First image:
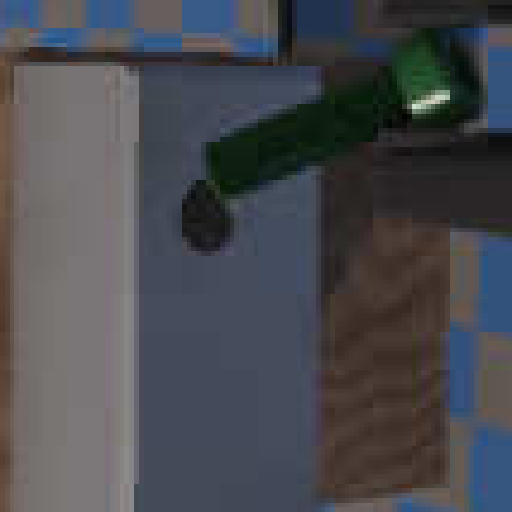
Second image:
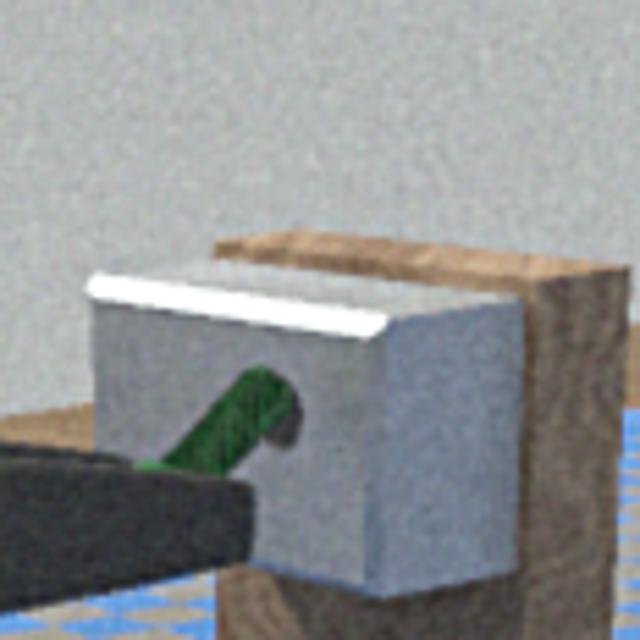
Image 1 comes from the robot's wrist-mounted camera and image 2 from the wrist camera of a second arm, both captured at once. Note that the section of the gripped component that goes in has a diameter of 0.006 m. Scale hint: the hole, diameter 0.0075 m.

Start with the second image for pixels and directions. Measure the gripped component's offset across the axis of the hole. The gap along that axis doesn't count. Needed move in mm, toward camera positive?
-5 mm
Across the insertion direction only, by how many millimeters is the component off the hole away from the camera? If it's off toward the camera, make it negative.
-5 mm
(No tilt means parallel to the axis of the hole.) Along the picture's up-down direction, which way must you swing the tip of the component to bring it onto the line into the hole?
Downward
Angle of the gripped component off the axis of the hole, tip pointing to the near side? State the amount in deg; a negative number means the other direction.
-19
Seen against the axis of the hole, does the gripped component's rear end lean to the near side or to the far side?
near side
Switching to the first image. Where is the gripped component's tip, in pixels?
(218, 172)
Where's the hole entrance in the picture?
(208, 215)
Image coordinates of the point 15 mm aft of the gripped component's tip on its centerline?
(355, 114)
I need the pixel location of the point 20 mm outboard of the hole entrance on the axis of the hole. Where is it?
(355, 226)
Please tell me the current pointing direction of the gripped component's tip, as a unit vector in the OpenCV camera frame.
[-0.78, 0.37, 0.50]
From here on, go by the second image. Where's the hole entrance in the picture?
(279, 414)
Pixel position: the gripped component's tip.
(265, 392)
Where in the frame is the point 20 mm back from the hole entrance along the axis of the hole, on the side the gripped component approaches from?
(116, 441)
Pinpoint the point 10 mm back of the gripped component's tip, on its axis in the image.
(218, 443)
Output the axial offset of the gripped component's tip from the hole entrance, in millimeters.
5 mm
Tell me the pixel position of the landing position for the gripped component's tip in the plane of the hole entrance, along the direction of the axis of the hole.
(307, 385)
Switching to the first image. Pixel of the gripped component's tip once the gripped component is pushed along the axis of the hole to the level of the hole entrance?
(183, 170)
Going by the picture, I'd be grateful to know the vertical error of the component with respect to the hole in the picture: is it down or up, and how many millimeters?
Up, 4 mm
